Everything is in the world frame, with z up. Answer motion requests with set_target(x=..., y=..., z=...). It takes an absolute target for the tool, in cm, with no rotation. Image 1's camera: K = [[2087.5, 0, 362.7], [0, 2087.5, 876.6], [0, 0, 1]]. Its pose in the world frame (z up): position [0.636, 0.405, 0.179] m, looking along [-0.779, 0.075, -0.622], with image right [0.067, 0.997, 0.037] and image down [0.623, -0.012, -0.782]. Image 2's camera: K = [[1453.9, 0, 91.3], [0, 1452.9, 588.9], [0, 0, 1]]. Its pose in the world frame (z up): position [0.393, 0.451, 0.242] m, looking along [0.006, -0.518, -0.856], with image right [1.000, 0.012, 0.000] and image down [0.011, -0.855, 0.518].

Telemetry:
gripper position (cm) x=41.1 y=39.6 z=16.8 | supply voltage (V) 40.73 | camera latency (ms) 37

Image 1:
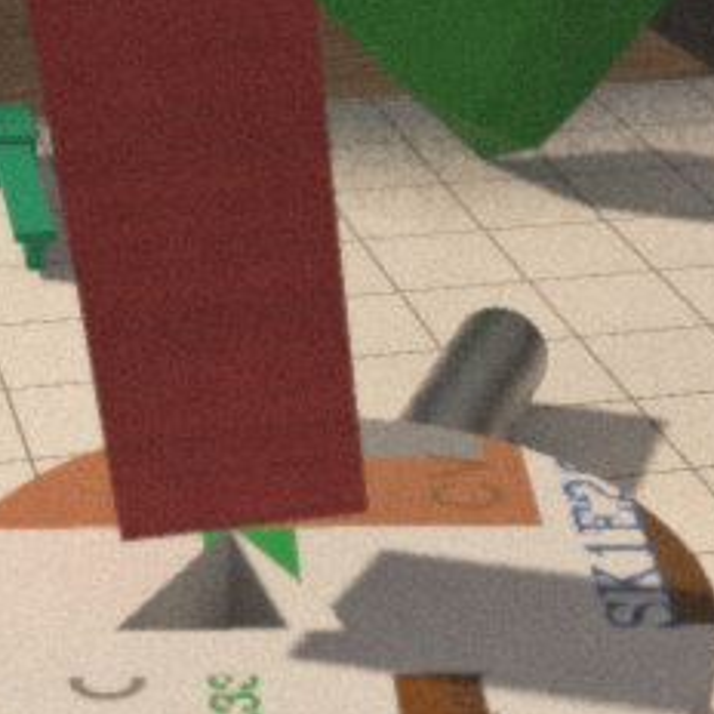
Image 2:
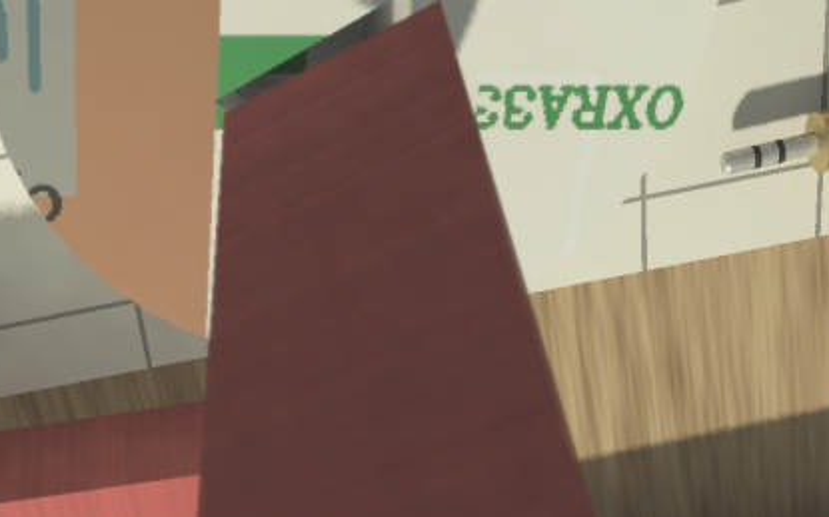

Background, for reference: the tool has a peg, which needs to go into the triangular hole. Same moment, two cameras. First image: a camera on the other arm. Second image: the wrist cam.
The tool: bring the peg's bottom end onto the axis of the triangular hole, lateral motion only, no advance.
set_target(x=41.1, y=39.5, z=16.8)
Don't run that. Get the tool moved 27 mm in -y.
set_target(x=41.1, y=36.9, z=16.8)
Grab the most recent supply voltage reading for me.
40.73 V
